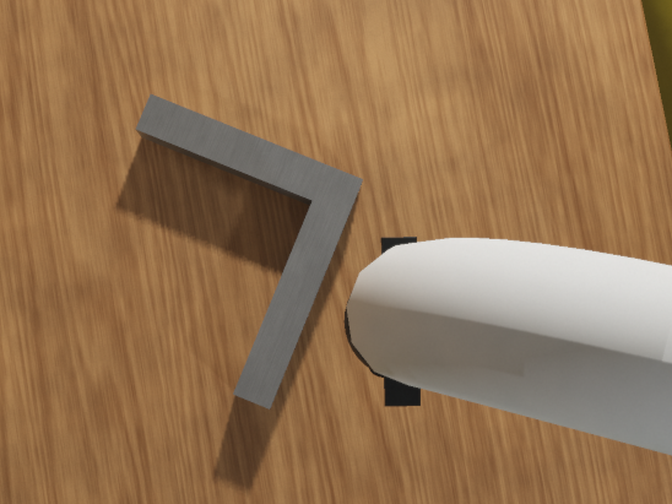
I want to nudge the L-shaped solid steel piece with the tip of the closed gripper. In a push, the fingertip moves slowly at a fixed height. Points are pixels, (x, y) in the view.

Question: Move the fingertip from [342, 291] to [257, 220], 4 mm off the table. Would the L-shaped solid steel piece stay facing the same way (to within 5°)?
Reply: Yes.
